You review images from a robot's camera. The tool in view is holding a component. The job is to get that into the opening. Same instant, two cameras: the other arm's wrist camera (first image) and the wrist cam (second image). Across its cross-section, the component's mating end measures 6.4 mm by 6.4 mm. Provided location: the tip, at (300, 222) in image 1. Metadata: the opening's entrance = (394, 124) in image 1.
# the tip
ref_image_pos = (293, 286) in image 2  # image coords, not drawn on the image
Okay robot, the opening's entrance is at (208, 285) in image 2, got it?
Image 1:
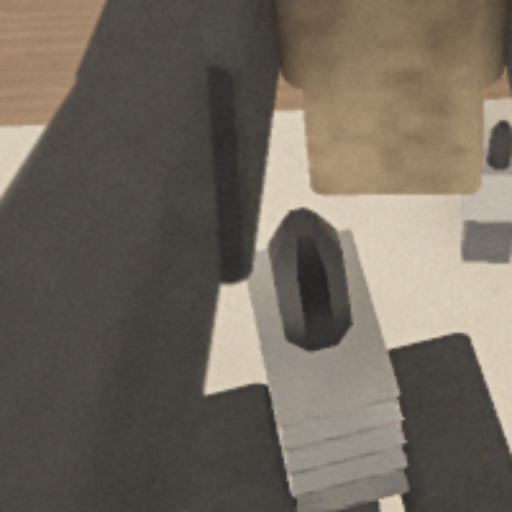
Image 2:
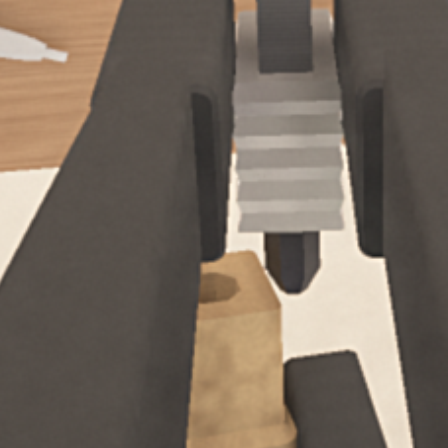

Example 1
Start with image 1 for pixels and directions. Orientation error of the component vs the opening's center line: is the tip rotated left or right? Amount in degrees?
Left, 2 degrees

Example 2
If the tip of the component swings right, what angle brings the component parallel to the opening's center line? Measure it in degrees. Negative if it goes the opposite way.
2

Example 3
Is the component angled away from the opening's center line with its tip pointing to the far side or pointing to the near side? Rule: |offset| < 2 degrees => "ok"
Far side

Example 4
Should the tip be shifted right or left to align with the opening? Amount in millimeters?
Right, 8.9 mm

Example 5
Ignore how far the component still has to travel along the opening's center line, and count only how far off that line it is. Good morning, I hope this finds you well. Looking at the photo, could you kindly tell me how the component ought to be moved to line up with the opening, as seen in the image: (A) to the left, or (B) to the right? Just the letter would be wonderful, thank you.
B

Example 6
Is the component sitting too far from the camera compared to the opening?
No

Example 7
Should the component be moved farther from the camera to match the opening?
Yes
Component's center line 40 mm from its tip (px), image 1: (342, 478)
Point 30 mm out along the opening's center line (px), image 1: (399, 298)
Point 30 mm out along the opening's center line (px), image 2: (201, 46)
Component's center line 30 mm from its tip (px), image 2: (285, 48)
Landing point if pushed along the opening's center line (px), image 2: (293, 310)
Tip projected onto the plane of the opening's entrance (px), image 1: (298, 202)

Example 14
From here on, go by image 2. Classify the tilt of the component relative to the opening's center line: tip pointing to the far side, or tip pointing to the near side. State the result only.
Far side
